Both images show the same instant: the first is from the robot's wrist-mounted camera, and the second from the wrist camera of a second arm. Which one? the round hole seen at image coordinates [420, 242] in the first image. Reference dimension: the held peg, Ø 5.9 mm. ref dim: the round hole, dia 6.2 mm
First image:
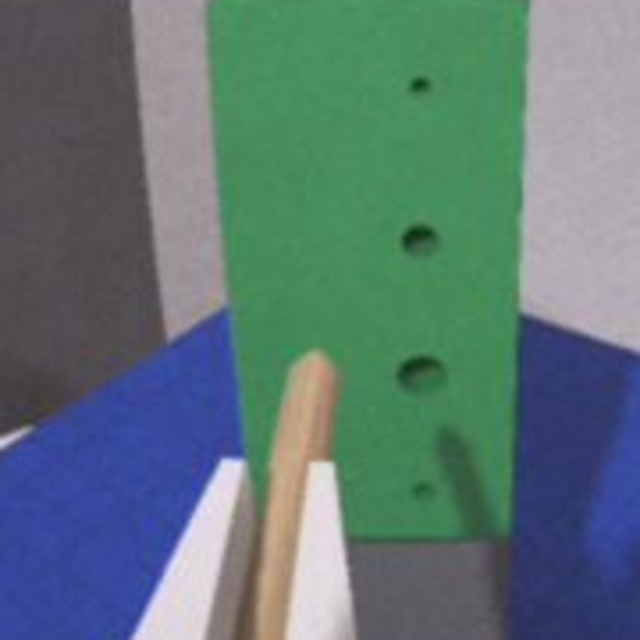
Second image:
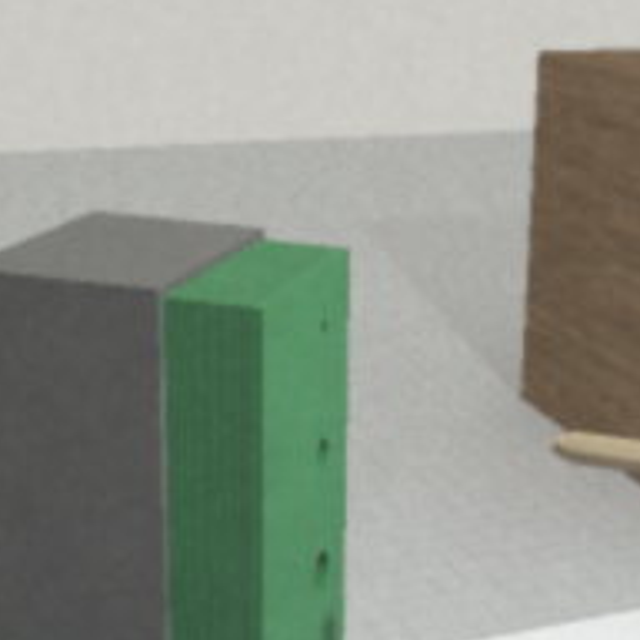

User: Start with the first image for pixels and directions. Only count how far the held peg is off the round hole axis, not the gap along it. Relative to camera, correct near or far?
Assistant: Far
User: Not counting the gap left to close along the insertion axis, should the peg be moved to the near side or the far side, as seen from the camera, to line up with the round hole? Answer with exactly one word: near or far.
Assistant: far
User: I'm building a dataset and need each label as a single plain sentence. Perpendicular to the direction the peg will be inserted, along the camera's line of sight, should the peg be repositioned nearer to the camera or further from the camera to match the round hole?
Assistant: It should be repositioned further from the camera.
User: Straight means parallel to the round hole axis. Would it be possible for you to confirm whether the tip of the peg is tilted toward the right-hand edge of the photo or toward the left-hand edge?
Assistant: It is tilted toward the right-hand edge.
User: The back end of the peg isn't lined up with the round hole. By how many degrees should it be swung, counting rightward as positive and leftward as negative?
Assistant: +2°
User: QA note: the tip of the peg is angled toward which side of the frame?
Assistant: Right
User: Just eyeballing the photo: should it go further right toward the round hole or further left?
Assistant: It should go further right.
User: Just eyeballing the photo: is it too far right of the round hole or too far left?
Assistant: It's too far left.
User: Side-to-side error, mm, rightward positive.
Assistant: -12.9 mm
